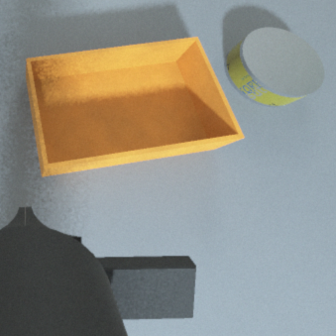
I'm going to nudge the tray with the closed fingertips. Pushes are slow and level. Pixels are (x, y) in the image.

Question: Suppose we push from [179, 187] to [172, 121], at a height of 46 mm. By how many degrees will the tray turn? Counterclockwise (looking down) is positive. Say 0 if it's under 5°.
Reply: 12
